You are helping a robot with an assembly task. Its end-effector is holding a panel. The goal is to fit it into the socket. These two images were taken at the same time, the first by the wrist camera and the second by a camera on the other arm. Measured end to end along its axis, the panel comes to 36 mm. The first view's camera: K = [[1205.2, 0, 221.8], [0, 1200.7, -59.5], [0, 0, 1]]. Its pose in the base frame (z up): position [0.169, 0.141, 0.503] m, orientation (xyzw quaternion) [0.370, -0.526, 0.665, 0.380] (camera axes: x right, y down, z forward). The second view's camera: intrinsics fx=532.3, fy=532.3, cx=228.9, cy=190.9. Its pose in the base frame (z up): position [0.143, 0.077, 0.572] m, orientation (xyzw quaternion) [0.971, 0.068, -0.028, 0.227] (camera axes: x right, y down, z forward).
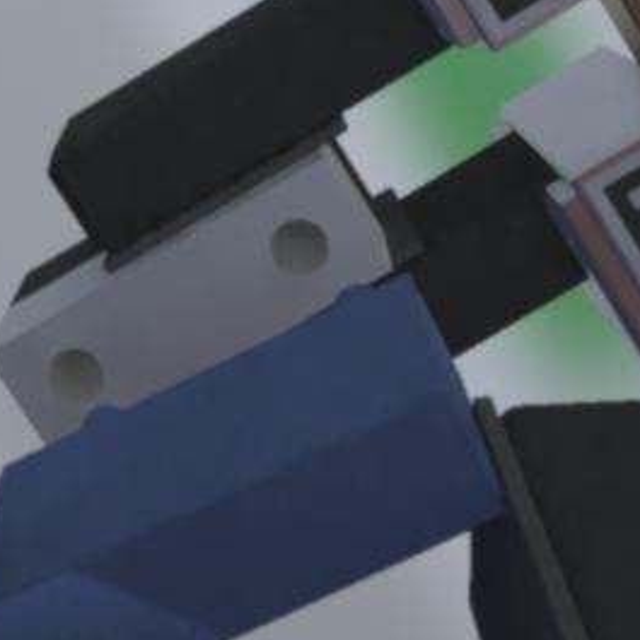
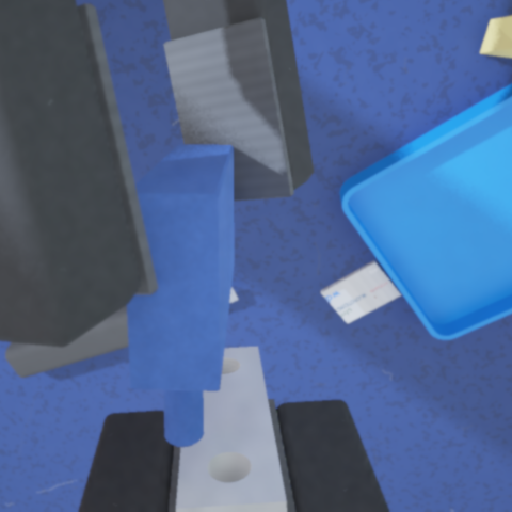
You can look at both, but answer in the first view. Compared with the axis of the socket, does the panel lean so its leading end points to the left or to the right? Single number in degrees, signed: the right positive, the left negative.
0
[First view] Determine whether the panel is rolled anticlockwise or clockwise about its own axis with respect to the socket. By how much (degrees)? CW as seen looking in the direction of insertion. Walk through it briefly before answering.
Across its leading end, its midline runs from [86, 437] to [381, 296]
Matched to the socket, that would run from [93, 449] to [375, 284]
So it's rolled about 5° clockwise
So: Clockwise, 5°
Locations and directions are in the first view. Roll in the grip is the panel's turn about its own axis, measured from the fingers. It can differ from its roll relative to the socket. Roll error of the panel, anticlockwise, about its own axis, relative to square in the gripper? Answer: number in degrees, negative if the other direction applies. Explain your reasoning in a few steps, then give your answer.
Across its leading end, its midline runs from [86, 437] to [381, 296]
Square in the fingers, that would run from [68, 371] to [399, 363]
So it's rolled about 25° anticlockwise
So: 25
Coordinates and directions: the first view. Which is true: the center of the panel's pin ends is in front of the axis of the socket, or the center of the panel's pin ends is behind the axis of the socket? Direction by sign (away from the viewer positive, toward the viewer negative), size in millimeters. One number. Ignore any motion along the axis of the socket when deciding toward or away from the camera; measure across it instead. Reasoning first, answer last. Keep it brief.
The first view: leading end at [232, 367], socket at [186, 312]
The second view: leading end at [196, 377], socket at [226, 408]
Let g be the gap along the axis, d the offset away from the first view's camera, and s the offset to the right in the first view
s ≈ 5.6 mm
In the first view it looks 4.6 mm out along the axis: 0.42 g + 0.91 d - 0.04 s = 4.6
In the second view it looks 5.0 mm out along the axis: 0.84 g + 0.33 d - 0.43 s = 5.0
Solving: g = 8.2 mm, d = 1.5 mm
So: 1.5
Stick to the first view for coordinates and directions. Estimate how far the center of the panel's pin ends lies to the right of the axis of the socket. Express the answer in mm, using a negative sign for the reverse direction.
5.6
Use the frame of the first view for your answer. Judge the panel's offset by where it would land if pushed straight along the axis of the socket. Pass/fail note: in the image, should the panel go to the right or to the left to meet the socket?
To the left
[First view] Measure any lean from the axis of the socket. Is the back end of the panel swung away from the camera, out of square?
No
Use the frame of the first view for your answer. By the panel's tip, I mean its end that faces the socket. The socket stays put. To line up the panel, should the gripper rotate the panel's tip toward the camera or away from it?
Rotate the tip 3° toward the camera.
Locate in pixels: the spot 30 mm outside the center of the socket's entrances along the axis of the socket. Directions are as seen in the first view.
[162, 460]
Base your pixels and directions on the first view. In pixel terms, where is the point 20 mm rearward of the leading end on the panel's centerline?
[227, 463]
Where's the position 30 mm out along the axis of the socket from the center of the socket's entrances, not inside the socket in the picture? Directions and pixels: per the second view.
[218, 243]
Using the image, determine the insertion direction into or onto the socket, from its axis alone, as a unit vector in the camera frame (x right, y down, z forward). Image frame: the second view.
[0.04, 0.98, 0.19]
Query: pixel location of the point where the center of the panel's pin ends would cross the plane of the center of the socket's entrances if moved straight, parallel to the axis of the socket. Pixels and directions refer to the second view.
[198, 422]
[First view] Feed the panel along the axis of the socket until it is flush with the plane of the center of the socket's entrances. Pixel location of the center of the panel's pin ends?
[235, 332]
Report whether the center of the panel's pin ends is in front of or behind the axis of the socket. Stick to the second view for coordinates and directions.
In front
